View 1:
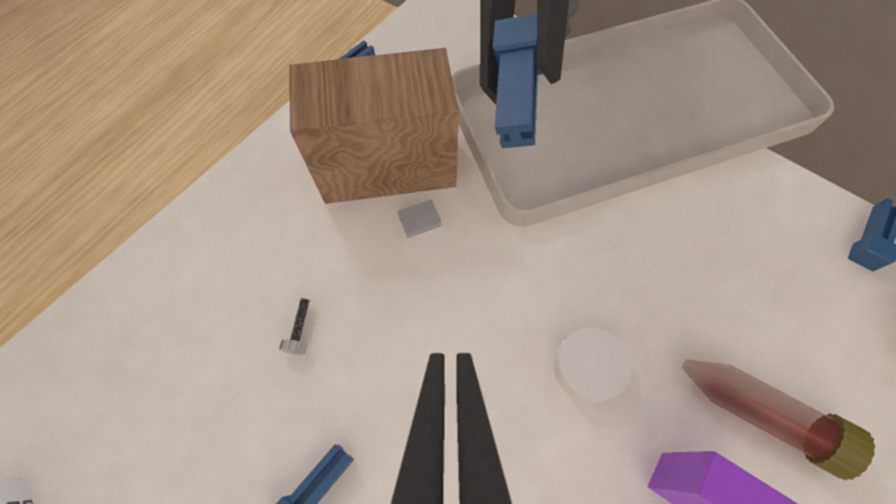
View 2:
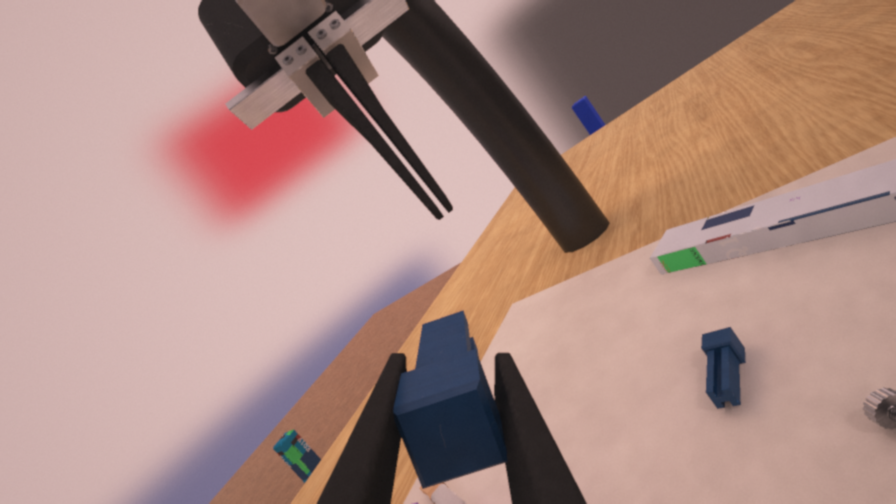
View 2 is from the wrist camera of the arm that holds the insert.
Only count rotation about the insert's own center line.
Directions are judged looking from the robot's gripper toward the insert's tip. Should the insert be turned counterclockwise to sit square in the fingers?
no
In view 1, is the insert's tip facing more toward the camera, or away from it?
toward
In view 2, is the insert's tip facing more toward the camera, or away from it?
away
